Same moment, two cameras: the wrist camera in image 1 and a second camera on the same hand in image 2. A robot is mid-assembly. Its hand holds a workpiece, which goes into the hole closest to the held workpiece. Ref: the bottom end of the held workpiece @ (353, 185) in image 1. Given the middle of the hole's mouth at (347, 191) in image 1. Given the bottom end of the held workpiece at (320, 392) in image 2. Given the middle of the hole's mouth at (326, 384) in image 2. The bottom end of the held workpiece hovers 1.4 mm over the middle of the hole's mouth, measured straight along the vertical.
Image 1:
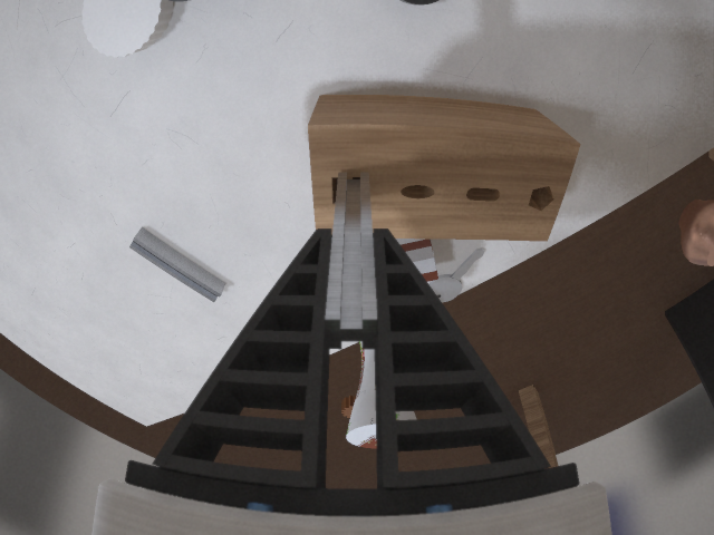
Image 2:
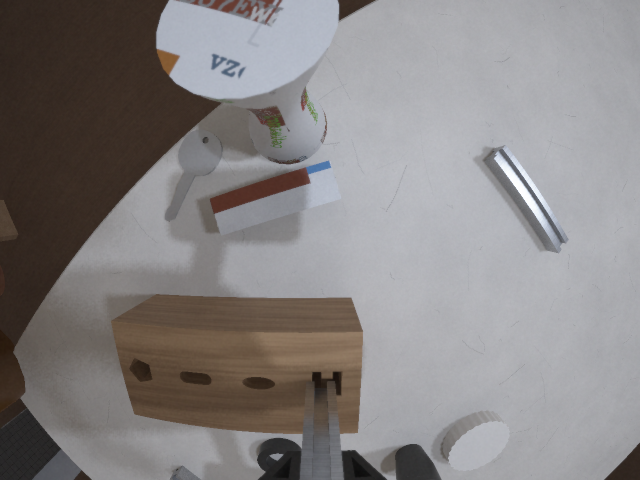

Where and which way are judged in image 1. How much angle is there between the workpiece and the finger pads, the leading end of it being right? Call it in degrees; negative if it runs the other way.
0

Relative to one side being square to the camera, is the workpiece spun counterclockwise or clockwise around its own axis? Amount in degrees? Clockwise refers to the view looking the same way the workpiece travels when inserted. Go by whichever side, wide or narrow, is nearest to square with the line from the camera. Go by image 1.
Counterclockwise, 1°

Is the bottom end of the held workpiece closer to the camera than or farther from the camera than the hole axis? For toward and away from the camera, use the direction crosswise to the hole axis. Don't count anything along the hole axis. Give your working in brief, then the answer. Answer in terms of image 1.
Image 1: leading end at (353, 185), hole at (347, 191)
Image 2: leading end at (320, 392), hole at (326, 384)
Let g be the gap along the axis, d the offset away from image 1's camera, and s the offset to the right in image 1
s ≈ 2.6 mm
In image 1 it looks -2.8 mm out along the axis: 0.49 g + 0.87 d - 0.01 s = -2.8
In image 2 it looks 3.9 mm out along the axis: 0.54 g - 0.84 d - 0.06 s = 3.9
Solving: g = 1.4 mm, d = -4.0 mm
Answer: Closer

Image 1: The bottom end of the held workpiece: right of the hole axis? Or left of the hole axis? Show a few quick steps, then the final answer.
Leading end at (353, 185), hole at (347, 191)
Gap along the axis ≈ 1.4 mm
Pushed straight in, it lands at (353, 183)
Its miss has a component of 5.8 px right
Scale that way ≈ 2.27 px/mm
Offset = 5.8 / 2.27 = 2.6 mm
Answer: Right

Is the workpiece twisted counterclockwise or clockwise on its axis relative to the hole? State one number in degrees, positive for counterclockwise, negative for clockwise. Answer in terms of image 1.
0

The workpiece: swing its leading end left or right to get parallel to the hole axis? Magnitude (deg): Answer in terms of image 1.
0°

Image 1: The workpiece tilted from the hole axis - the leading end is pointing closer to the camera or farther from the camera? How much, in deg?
0°

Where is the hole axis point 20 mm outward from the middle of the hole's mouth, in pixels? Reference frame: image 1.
(346, 215)

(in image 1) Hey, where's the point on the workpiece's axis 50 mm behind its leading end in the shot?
(352, 259)

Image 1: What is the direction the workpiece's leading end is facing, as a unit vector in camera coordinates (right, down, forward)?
[0.00, -0.67, 0.74]

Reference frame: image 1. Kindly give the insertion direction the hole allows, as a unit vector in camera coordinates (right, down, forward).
[0.00, -0.67, 0.74]

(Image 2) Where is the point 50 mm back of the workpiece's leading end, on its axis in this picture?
(321, 472)

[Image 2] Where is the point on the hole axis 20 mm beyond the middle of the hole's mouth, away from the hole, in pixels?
(327, 410)

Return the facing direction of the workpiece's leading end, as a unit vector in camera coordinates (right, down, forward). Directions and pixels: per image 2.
[0.00, -0.11, 0.99]

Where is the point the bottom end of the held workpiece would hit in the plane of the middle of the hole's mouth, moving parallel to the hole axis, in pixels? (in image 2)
(320, 391)
